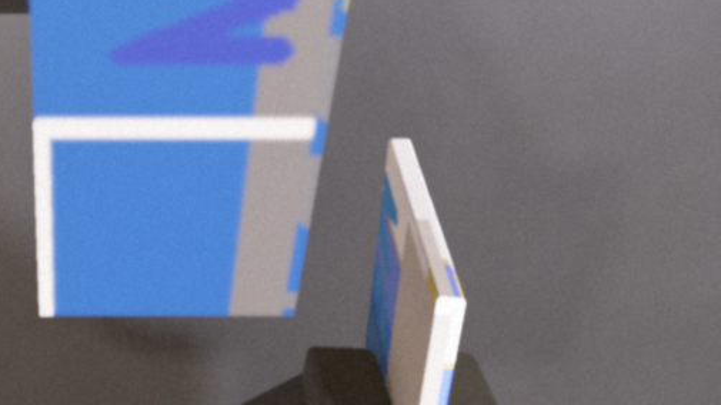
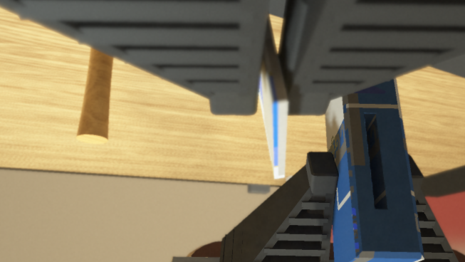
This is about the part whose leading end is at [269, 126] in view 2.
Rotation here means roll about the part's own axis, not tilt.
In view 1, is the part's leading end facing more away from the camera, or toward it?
toward
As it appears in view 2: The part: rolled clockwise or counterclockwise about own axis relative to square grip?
counterclockwise
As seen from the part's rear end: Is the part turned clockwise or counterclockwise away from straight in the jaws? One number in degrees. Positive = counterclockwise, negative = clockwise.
8
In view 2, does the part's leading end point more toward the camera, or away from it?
away
